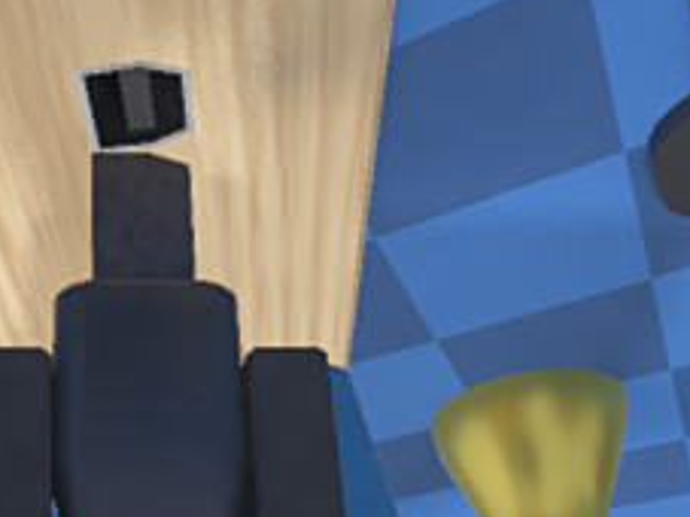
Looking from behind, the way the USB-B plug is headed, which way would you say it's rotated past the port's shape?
Clockwise.
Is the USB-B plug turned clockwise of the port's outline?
Yes.
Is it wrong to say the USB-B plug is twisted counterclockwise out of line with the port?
Yes
